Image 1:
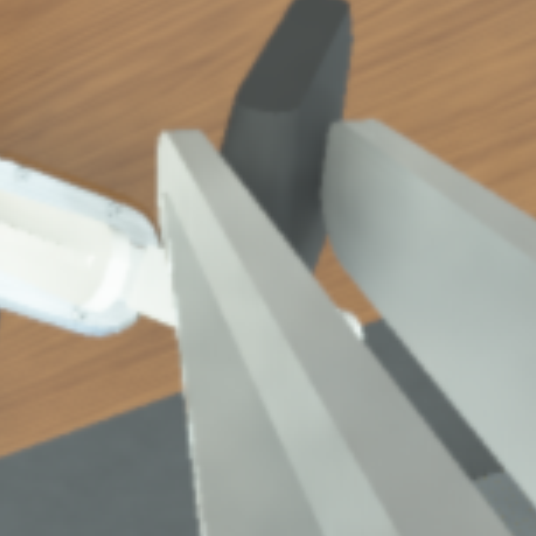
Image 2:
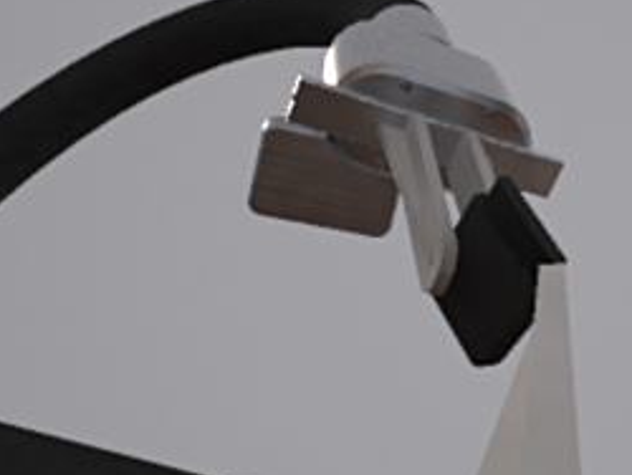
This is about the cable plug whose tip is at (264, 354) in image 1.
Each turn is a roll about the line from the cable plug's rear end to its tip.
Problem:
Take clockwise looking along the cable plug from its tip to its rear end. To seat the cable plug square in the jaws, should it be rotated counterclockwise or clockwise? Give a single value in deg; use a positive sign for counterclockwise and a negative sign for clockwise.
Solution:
-28
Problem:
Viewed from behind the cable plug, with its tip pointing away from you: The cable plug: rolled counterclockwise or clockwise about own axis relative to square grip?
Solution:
Clockwise
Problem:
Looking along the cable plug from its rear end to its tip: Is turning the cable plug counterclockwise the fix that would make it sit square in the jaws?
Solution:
Yes
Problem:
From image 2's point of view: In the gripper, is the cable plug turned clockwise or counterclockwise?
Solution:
Counterclockwise
